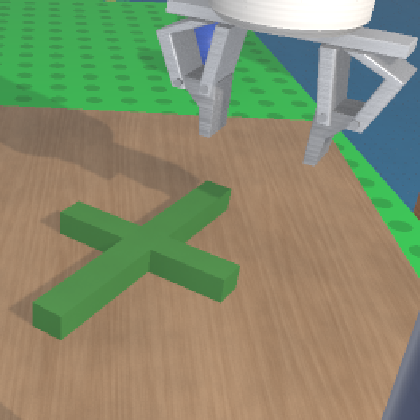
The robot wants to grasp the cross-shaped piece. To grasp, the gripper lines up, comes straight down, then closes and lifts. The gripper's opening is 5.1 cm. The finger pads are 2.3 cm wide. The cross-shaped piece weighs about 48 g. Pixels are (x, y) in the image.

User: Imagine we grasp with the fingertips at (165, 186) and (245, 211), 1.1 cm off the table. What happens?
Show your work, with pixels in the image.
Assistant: Way in: clear.
The fingers overlap it by 0.3 cm from their tips.
Width at the pads: 1.7 cm
Once gripped, the pads press on it head-on.
Weight: about 48 g
Center of mass: (144, 248), 6.3 cm horizontally from the middle of where it's gripped
The pads can hold that.
Answer: It's held firmly, and lifts cleanly.
